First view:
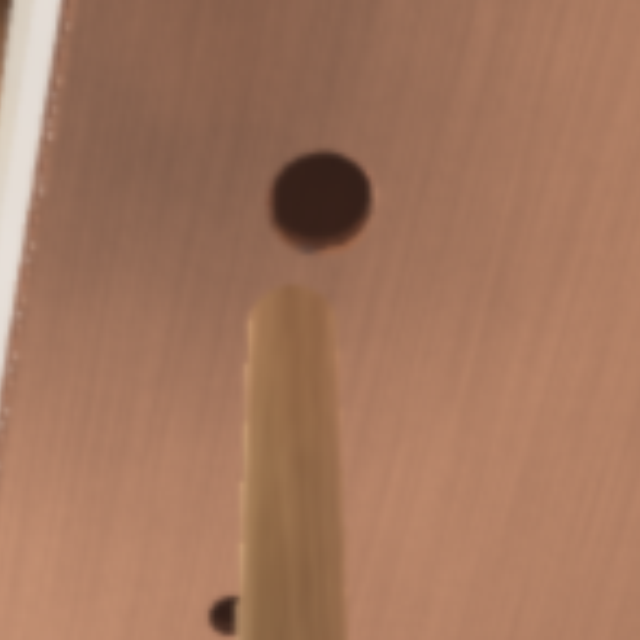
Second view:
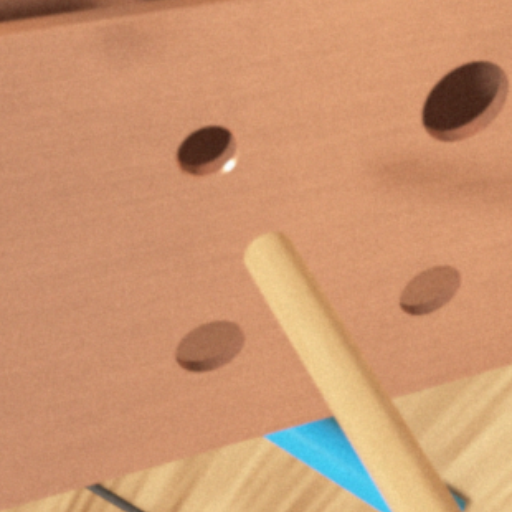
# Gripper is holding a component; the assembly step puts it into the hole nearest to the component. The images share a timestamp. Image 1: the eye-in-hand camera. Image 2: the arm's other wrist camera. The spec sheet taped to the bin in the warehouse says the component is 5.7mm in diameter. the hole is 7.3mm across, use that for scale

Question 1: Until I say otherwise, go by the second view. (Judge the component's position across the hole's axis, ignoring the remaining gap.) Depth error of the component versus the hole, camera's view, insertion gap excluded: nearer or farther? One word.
nearer
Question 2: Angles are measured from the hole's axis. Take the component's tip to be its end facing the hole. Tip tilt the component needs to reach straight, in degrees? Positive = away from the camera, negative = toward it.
-4°
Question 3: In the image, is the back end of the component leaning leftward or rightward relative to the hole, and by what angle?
Rightward, 2°
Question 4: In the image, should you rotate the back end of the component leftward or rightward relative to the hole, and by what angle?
Leftward, 2°
